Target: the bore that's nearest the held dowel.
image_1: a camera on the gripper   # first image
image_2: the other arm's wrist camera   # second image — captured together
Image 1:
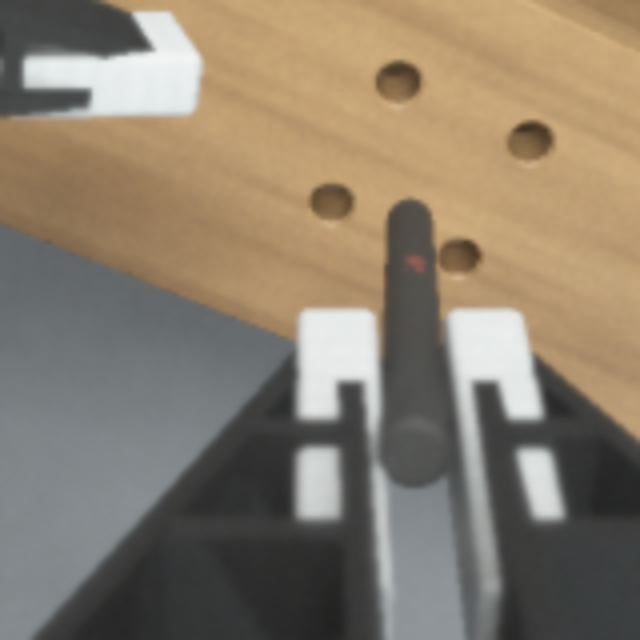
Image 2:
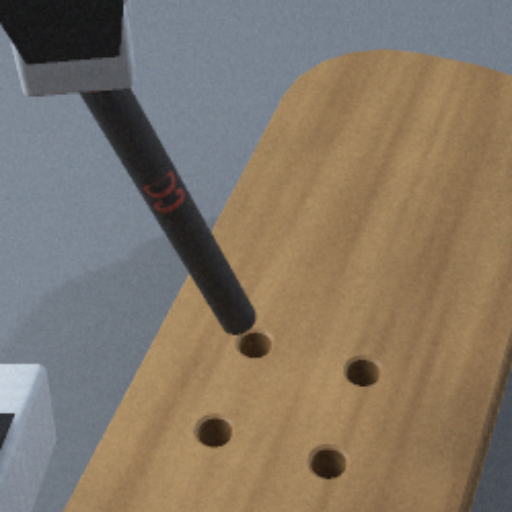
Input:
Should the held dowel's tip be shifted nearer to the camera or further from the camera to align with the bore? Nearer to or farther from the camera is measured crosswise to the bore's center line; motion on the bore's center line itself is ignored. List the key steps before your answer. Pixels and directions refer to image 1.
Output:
Image 1: tip at (409, 220), bore at (398, 84)
Image 2: tip at (240, 321), bore at (214, 430)
Let g be the gap along the axis, d the offset away from image 1's camera, and s the offset to the right in image 1
s ≈ -0.3 mm
In image 1 it looks 12.9 mm out along the axis: 0.42 g + 0.91 d = 12.9
In image 2 it looks 12.6 mm out along the axis: 0.58 g + 0.11 d + 0.81 s = 12.6
Solving: g = 21.3 mm, d = 4.3 mm
Answer: Nearer
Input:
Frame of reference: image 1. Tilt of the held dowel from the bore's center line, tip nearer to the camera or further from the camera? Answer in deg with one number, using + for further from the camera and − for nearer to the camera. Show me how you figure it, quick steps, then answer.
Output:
If it were straight, the held dowel would be seen about 30° from end-on
It's seen about 12° from end-on
Its back end leans 30 - 12 = 18° nearer to the camera, so its tip points further from the camera
Answer: +18
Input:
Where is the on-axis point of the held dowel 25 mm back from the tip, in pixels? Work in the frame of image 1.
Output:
(411, 286)
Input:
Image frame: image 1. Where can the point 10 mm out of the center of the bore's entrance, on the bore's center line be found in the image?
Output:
(402, 127)
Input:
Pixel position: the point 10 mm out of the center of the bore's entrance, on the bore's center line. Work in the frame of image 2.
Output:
(210, 384)
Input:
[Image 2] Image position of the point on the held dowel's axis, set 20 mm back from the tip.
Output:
(179, 217)
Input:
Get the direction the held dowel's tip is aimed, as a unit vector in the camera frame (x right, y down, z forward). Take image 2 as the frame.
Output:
[0.28, 0.52, 0.81]
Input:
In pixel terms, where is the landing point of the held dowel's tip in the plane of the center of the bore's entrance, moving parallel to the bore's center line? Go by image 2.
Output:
(246, 425)
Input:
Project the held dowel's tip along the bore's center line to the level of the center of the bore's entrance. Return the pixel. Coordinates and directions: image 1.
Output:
(399, 121)
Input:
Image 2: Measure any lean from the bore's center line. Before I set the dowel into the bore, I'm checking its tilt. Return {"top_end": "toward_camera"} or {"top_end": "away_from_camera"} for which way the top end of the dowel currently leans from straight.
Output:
{"top_end": "toward_camera"}
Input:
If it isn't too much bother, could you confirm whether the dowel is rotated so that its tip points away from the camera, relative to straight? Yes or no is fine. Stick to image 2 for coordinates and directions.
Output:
Yes
